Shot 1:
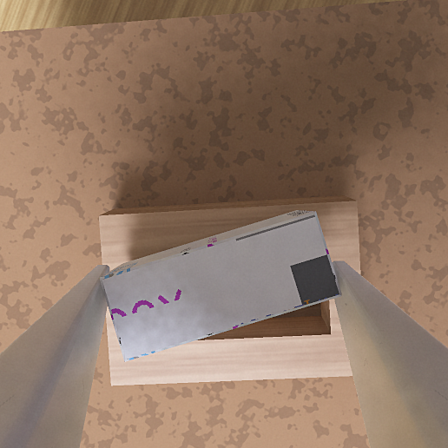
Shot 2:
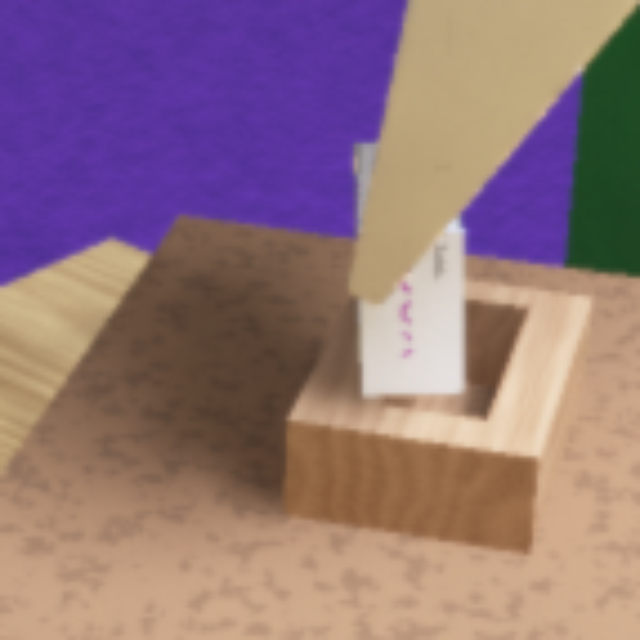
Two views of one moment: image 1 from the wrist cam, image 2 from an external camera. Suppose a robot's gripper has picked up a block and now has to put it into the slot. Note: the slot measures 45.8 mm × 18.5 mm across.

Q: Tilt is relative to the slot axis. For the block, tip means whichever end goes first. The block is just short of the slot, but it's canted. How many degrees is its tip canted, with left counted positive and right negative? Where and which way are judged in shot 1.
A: +2°
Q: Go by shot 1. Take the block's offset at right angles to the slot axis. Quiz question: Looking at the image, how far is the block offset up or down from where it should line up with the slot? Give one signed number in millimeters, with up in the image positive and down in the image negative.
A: +8.5 mm
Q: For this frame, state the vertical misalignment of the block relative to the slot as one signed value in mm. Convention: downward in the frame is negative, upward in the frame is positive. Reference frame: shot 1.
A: +8.5 mm
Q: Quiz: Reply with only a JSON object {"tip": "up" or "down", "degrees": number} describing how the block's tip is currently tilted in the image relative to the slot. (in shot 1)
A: {"tip": "down", "degrees": 5}
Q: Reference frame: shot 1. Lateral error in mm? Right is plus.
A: -4.1 mm
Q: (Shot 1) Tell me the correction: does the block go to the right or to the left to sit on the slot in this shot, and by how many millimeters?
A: To the right, 4.1 millimeters
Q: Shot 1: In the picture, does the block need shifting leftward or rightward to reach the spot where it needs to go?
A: It needs shifting rightward.
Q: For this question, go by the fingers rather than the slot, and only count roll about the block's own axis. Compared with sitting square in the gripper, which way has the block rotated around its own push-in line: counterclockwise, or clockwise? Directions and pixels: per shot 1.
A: It has rotated counterclockwise, by 16 degrees.
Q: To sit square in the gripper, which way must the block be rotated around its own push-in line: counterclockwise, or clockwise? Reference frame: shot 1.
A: It must be rotated clockwise, by 16 degrees.
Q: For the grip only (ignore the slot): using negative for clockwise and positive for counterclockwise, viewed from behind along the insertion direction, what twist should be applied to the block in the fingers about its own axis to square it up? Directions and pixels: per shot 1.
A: -16°
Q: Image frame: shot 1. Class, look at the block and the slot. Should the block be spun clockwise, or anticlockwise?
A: clockwise
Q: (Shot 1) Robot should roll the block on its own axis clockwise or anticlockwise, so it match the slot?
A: clockwise
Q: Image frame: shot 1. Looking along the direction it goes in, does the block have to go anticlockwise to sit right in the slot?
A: No
